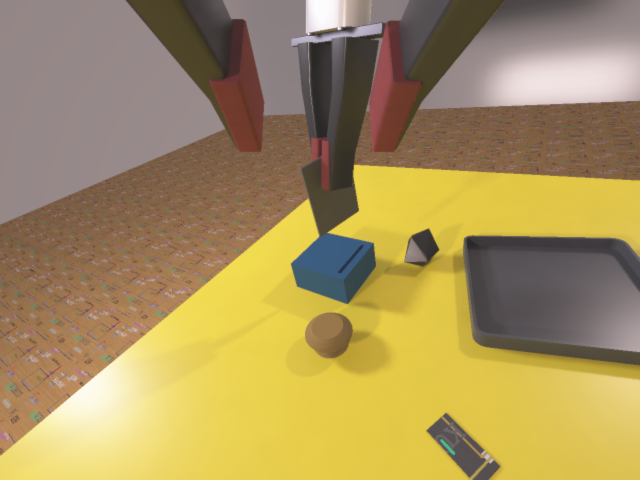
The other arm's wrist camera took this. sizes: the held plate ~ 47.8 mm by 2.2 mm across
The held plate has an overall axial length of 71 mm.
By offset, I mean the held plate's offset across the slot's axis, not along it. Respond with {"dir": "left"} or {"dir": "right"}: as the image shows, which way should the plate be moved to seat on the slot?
{"dir": "right"}
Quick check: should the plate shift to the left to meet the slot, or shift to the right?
It should shift to the right.
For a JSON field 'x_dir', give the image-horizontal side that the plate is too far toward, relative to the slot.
left
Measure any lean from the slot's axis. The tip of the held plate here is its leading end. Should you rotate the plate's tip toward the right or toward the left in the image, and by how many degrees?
Toward the left, 3°
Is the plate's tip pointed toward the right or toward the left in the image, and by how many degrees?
Toward the right, 3°
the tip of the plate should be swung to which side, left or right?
left
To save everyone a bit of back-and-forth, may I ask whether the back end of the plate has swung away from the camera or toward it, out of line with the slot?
Toward
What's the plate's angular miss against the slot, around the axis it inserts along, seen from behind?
20 degrees clockwise
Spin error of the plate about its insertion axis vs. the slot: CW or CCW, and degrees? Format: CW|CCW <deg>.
CW 20
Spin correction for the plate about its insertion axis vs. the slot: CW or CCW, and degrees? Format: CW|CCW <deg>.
CCW 20
